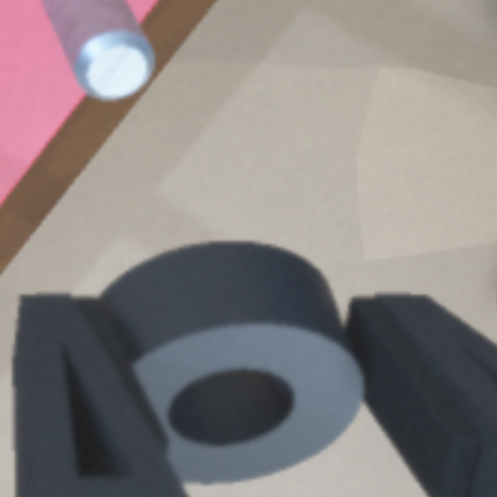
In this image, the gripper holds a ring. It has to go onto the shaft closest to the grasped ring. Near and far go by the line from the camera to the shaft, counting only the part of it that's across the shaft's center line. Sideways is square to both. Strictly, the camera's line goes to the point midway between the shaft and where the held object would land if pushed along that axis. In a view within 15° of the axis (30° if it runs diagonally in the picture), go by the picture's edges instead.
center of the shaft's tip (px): (117, 71)
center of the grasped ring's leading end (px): (206, 321)
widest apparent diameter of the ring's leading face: 254 px
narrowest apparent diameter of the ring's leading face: 155 px
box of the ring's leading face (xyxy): [81, 238, 332, 398]
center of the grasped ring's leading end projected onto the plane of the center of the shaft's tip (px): (110, 115)
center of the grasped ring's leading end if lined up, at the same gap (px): (215, 273)
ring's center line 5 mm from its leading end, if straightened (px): (224, 361)
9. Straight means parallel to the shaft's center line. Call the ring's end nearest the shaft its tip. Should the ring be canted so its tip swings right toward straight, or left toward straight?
Left
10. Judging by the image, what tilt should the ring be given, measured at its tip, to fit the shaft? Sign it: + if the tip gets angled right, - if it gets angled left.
-7°
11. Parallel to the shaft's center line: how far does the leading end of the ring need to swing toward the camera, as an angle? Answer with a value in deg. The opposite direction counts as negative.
-9
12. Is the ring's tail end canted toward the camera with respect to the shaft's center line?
no
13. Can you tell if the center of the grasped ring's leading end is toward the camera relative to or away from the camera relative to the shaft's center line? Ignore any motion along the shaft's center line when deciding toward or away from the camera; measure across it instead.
away
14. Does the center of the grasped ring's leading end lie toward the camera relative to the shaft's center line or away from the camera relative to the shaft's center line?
away
